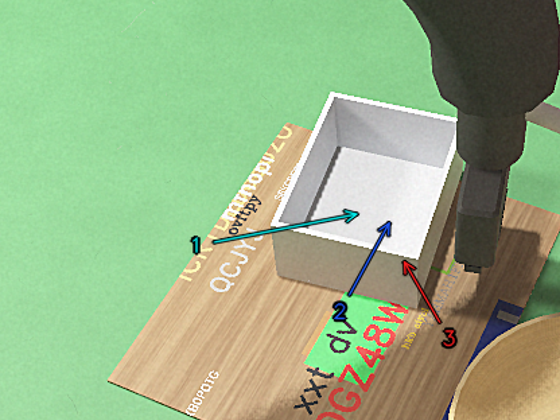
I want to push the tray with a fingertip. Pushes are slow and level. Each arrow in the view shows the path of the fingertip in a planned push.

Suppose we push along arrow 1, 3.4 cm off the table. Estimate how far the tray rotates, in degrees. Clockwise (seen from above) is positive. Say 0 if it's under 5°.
-15
